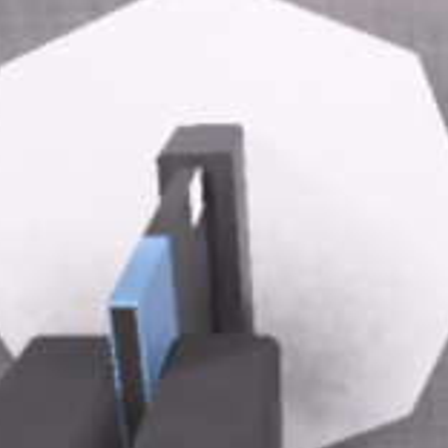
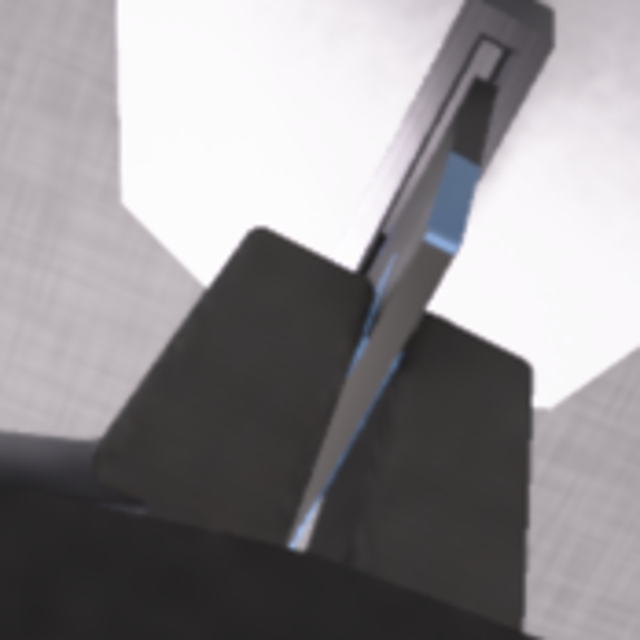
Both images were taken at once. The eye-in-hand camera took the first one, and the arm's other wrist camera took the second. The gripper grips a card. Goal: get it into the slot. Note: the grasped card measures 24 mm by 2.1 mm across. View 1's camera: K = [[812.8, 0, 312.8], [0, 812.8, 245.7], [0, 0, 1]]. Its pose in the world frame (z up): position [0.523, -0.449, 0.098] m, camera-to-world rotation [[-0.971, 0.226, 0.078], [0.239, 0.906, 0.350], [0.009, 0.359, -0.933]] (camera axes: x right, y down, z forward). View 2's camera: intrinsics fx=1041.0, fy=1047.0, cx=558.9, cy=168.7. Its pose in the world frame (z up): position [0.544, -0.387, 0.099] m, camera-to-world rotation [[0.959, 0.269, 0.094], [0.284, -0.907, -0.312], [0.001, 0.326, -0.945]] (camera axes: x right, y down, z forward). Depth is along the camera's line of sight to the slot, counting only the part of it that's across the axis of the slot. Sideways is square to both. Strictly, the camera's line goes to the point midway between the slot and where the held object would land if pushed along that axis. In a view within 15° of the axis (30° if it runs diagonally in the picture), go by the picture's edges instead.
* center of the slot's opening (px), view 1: (204, 287)
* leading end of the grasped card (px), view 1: (197, 277)
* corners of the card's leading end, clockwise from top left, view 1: (178, 167), (199, 167), (215, 376), (196, 377)
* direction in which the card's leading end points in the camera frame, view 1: [-0.01, -0.36, 0.93]
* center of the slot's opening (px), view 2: (428, 175)
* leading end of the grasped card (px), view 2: (419, 204)
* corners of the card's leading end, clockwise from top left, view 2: (475, 73), (498, 86), (368, 325), (345, 315)
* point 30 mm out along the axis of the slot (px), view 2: (365, 353)
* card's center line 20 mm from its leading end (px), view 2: (379, 316)
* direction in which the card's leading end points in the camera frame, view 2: [0.00, -0.32, 0.95]
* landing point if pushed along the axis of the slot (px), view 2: (422, 197)
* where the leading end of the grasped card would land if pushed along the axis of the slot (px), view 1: (199, 270)
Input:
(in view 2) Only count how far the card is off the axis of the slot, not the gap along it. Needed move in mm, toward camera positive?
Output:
2 mm
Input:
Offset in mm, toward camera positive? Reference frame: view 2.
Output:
-2 mm
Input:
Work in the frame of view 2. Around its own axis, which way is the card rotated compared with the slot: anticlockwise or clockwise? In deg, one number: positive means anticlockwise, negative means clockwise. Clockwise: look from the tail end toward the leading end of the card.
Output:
0.0
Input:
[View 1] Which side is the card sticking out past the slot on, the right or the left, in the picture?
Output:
left
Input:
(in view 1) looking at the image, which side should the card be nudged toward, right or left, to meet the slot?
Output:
right
